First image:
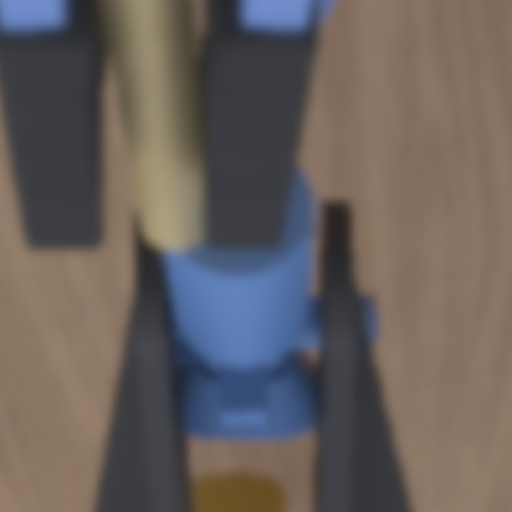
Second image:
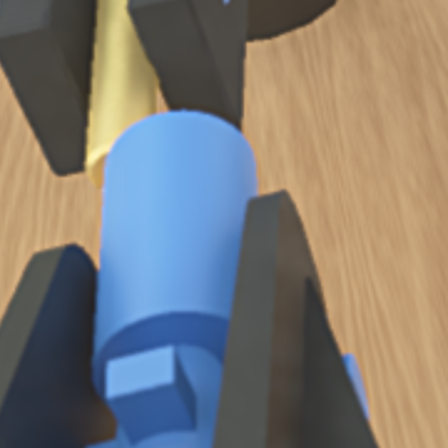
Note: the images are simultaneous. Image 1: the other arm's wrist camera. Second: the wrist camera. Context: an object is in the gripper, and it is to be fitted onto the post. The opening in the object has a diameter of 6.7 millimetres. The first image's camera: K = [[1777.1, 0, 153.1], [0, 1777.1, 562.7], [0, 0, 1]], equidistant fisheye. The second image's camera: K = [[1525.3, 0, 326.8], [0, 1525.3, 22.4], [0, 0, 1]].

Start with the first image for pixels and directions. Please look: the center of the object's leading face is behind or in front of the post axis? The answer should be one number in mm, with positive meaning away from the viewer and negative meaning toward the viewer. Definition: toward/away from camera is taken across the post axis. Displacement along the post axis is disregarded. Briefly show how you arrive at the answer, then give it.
The first image: leading end at (237, 206), post at (176, 219)
The second image: leading end at (180, 168), post at (121, 171)
Let g be the gap along the axis, d the offset away from the first image's camera, and s the offset to the right in the first image
s ≈ 5.2 mm
In the first image it looks -0.4 mm out along the axis: 0.39 g - 0.92 d + 0.04 s = -0.4
In the second image it looks -0.5 mm out along the axis: 0.65 g + 0.73 d - 0.22 s = -0.5
Solving: g = 0.2 mm, d = 0.7 mm
So: 0.7

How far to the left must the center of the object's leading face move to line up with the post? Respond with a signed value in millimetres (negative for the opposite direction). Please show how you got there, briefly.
Leading end at (237, 206), post at (176, 219)
Gap along the axis ≈ 0.2 mm
Pushed straight on, it lands at (237, 205)
Its miss has a component of 61.6 px to the right
Scale that way ≈ 11.73 px/mm
Offset = 61.6 / 11.73 = 5.3 mm
So: 5.3
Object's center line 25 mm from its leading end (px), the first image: (242, 306)
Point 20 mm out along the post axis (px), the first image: (187, 300)
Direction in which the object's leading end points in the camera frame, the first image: [-0.07, -0.21, -0.98]
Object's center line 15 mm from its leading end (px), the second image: (181, 289)
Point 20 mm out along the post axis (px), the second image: (113, 339)
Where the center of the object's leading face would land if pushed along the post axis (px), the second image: (180, 167)

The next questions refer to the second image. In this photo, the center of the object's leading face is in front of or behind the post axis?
In front
